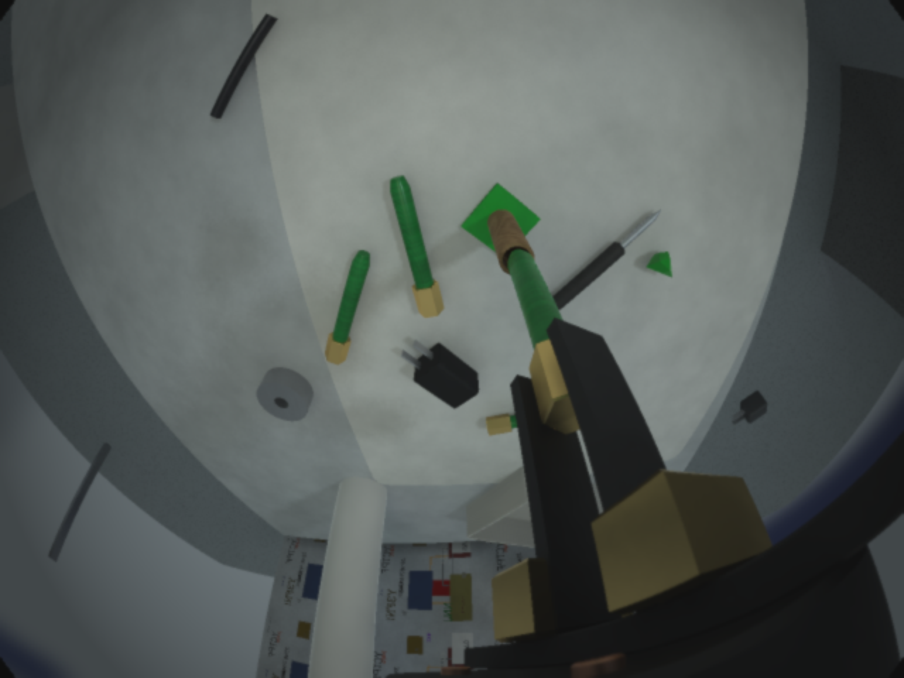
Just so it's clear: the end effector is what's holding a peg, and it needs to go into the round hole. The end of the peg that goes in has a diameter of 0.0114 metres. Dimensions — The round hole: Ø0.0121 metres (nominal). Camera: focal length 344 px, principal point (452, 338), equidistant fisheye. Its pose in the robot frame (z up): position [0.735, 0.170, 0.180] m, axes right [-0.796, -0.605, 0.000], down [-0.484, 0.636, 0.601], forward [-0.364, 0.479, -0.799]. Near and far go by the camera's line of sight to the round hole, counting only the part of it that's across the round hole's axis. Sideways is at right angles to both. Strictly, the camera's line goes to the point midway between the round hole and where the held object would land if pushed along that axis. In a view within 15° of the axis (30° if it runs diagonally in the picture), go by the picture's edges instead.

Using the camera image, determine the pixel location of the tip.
(518, 257)
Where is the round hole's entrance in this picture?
(516, 259)
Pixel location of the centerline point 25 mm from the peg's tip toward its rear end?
(529, 283)
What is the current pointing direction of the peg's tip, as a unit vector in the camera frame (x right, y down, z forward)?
[0.00, -0.60, 0.80]
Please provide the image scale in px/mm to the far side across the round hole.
2.1
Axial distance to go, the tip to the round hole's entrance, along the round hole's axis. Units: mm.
0.2 mm
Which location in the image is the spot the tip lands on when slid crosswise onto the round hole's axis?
(516, 259)
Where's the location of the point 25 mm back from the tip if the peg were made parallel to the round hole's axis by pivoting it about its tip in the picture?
(529, 283)
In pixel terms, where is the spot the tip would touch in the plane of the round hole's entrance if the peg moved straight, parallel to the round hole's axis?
(518, 257)
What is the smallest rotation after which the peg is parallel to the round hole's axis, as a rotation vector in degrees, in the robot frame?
[0, 0, 0]
